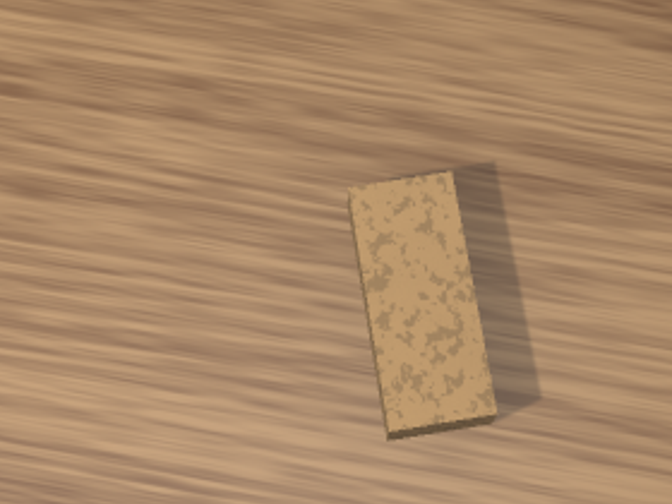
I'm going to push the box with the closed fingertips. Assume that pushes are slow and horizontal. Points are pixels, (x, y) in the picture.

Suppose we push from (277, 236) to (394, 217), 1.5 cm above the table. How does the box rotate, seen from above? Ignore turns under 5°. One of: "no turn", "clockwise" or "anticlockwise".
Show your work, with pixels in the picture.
In the picture, it goes mostly right.
The center of mass is at (419, 305). Projected to the push's height, it's at (420, 301).
The push's line passes above the center of mass.
Pushing right, above the center of mass, turns it clockwise.
Answer: clockwise
